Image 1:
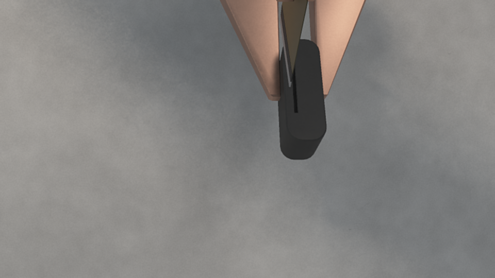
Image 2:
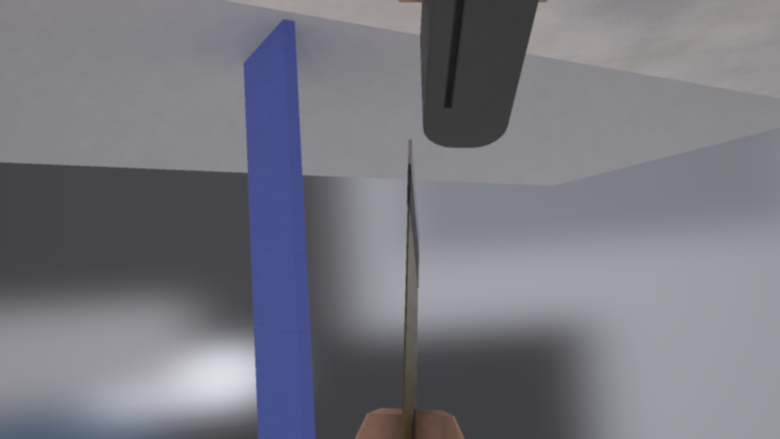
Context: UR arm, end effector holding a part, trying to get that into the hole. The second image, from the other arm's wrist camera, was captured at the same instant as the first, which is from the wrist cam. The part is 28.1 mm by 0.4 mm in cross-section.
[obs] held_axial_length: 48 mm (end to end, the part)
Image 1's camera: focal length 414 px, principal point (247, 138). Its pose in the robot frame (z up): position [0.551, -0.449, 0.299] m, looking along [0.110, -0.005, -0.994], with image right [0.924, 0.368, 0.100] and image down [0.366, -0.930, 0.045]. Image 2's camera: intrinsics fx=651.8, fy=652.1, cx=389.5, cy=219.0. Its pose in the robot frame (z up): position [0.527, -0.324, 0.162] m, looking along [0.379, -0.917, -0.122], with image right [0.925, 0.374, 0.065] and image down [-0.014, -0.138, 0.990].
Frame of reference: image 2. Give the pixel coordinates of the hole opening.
(454, 54)
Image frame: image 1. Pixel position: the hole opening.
(294, 82)
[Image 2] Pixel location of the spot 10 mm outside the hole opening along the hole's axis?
(457, 99)
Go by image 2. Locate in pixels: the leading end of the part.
(414, 192)
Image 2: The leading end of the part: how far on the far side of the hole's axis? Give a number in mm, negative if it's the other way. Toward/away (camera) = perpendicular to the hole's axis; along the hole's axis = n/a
+1.9
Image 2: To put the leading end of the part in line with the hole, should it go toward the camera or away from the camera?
Toward
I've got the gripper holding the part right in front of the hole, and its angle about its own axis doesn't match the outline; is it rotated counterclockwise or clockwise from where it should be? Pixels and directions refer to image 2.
It's rotated 4° counterclockwise from where it should be.
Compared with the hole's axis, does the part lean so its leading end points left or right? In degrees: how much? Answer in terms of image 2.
2° right
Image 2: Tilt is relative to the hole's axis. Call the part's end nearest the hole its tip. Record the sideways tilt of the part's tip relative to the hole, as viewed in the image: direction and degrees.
Right, 2°
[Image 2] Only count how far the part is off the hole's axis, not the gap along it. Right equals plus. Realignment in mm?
7.5 mm
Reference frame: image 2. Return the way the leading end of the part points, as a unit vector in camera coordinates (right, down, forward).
[0.04, -0.87, 0.48]
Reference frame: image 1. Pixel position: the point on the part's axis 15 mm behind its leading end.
(288, 29)
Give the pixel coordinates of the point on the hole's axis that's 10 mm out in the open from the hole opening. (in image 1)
(297, 70)
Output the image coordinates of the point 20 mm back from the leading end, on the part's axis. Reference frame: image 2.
(412, 314)
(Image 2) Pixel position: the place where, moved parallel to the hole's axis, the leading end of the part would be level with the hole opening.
(411, 65)
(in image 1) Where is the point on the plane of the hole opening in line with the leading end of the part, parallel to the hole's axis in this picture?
(277, 87)
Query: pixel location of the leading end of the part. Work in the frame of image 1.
(284, 53)
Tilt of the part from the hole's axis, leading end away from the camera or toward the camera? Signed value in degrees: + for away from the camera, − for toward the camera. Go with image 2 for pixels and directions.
-1
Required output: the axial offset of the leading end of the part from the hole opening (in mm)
26.8
